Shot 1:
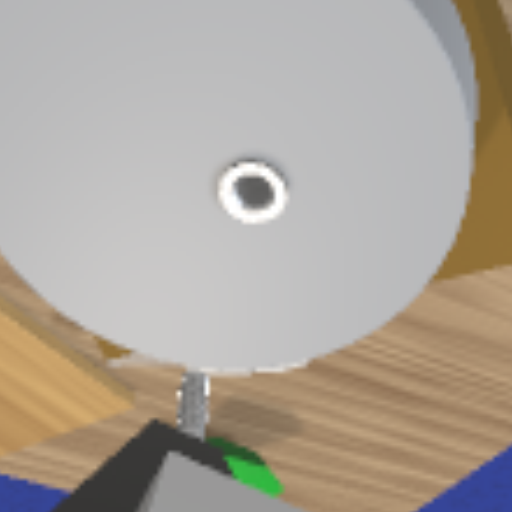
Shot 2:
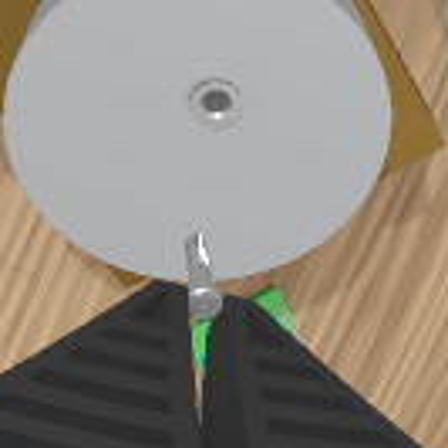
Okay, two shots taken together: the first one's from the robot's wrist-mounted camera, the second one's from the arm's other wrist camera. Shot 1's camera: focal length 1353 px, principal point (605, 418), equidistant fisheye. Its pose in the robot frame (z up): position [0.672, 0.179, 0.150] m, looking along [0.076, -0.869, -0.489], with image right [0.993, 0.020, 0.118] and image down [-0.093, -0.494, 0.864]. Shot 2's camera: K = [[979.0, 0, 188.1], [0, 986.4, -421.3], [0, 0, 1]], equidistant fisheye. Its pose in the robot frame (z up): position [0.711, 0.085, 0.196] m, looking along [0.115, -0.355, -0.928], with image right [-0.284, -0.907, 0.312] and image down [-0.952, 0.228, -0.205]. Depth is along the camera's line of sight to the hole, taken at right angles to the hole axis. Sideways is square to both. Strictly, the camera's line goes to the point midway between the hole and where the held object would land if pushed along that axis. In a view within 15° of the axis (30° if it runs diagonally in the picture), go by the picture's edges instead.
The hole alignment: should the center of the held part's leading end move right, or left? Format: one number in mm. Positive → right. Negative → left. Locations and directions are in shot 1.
-0.4
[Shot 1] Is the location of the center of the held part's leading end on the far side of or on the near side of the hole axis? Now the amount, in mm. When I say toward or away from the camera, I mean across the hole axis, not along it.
near side, 3.6 mm
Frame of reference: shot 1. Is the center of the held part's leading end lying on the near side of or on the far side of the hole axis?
near side
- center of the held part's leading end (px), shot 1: (195, 380)
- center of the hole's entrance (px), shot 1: (252, 193)
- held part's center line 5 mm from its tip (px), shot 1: (191, 414)
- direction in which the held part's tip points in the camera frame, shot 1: [-0.15, -0.69, 0.71]
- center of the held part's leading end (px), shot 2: (196, 241)
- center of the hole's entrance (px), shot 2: (216, 103)
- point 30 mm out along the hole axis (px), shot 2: (220, 198)
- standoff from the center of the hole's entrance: 42.5 mm
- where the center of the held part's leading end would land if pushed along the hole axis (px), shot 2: (195, 99)
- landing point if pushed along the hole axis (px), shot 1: (263, 171)
